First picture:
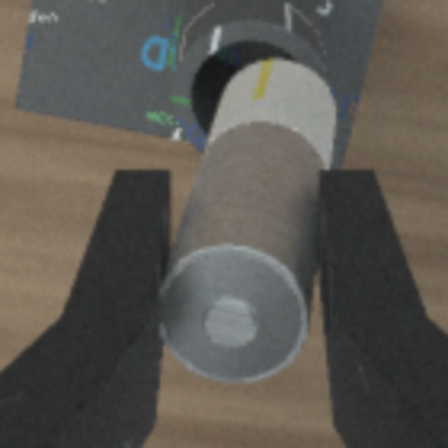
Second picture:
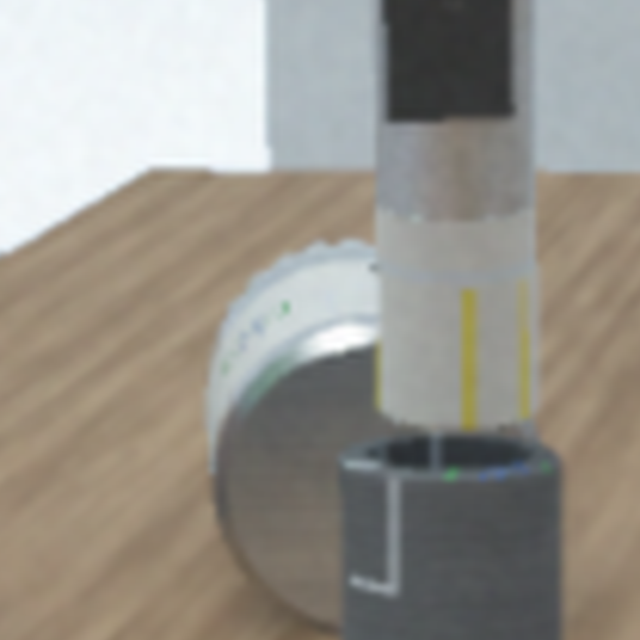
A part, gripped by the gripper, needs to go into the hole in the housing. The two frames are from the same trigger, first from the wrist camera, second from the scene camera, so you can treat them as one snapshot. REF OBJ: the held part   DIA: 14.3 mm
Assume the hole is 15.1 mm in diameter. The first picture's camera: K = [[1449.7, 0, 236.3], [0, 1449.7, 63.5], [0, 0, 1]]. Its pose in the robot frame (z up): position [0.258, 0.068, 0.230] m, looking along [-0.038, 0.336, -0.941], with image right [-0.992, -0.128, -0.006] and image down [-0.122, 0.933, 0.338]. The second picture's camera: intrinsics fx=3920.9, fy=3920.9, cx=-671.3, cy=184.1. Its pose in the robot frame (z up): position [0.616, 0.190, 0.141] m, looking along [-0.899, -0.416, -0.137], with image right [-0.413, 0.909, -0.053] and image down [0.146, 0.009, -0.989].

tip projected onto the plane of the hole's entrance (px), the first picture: (277, 102)
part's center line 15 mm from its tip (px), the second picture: (456, 255)
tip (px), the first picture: (278, 113)
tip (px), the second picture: (457, 409)
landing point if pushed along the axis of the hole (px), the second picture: (458, 446)

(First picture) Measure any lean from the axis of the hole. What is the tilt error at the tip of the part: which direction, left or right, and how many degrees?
Right, 6°

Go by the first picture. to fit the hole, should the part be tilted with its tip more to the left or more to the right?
left

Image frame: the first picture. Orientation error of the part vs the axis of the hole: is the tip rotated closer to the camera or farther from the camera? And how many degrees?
0 deg
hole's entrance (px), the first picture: (250, 97)
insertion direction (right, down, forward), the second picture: [0.05, 0.99, 0.14]
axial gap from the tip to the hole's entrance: 3.5 mm
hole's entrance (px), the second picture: (449, 453)
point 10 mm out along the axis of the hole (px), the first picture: (250, 127)
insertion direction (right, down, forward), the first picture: [0.01, -0.34, 0.94]

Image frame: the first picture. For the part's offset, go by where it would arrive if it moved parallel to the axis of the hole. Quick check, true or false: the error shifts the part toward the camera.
False
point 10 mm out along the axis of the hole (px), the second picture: (447, 348)
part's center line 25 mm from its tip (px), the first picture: (258, 200)
